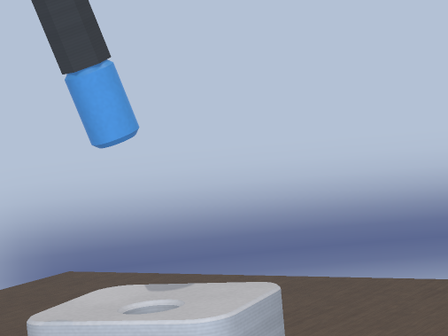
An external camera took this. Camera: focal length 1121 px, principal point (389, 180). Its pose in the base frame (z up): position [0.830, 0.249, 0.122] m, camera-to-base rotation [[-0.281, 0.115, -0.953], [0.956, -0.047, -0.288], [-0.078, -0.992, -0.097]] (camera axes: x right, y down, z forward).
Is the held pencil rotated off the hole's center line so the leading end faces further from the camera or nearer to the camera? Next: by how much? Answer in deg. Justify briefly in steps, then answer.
If it were straight, the held pencil would be seen about 88° from end-on
It's seen about 81° from end-on
Its top leans 88 - 81 = 7° nearer to the camera, so its leading end points further from the camera
=> 7° further

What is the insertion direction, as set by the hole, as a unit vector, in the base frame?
[0.00, 0.00, -1.00]

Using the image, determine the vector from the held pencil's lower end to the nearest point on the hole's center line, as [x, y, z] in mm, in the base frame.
[-4.1, 1.1, 0.0]

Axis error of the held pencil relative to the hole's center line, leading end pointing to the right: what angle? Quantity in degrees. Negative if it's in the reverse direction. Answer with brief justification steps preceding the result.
Leading end at (117, 140)
20 mm back along its center line: (75, 37)
If it were straight, that would be at (106, 30)
The difference has a component of 31.5 px to the left
At about 5.75 px/mm, that's 31.5 / 5.75 = 5.5 mm
Its top leans asin(5.5 / 20) = 16° that way, so its leading end points to the right
=> +16

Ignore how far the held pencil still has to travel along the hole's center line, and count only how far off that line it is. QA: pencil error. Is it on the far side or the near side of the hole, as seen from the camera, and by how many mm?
Near side, 3.0 mm

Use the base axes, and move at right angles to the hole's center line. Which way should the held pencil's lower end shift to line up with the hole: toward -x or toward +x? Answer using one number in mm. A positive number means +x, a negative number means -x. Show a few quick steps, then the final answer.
Move to the right ≈ 3.0 mm, along [-0.50, 0.87, 0.00]
Move further from the camera ≈ 3.0 mm, along [-0.87, -0.50, 0.00]
x: 3.0 × -0.5 + 3.0 × -0.87 = -4.1 mm
=> -4.1

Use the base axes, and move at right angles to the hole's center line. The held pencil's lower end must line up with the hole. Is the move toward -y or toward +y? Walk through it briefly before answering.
Move to the right ≈ 3.0 mm, along [-0.50, 0.87, 0.00]
Move further from the camera ≈ 3.0 mm, along [-0.87, -0.50, 0.00]
y: 3.0 × 0.87 + 3.0 × -0.5 = 1.1 mm
=> +y

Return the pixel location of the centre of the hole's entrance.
(151, 306)

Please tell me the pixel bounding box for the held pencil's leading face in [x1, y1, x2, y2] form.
[99, 133, 136, 148]

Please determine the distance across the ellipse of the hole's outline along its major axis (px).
59

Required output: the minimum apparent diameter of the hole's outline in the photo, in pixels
11

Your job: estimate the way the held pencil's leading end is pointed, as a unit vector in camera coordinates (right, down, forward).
[0.31, 0.91, 0.27]

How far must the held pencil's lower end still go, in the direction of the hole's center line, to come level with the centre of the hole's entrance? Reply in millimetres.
31.8 mm

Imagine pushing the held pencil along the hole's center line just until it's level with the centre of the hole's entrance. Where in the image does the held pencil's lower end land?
(134, 311)
